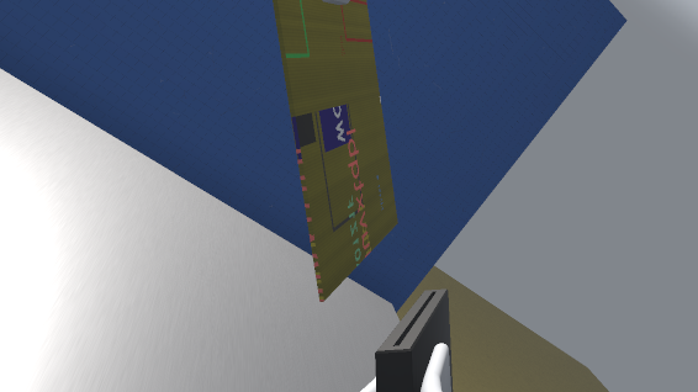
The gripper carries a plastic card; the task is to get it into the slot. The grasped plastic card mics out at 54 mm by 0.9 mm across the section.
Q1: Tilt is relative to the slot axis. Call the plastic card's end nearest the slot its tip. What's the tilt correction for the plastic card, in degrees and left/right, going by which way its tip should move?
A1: 5.6° left
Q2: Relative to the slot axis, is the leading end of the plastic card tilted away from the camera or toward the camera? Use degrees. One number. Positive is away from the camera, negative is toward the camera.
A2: 9.8
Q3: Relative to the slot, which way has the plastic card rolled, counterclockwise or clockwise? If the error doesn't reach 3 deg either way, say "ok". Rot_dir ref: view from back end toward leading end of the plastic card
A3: clockwise
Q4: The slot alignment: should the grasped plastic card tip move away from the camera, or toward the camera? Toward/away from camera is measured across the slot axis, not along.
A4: away
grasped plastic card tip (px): (366, 255)
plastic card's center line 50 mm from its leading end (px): (335, 47)
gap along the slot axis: 15.4 mm
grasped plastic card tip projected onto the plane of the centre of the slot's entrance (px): (368, 321)
